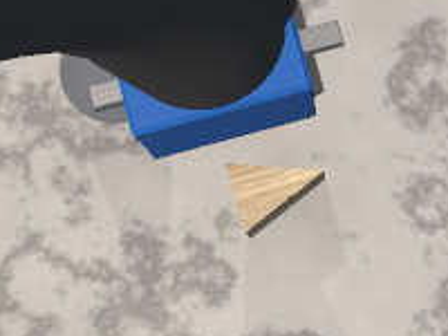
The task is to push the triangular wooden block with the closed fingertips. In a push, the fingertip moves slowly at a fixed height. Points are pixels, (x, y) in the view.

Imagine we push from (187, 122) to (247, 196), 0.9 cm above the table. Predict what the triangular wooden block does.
It slides, and turns counterclockwise by about 40° (seen from above).
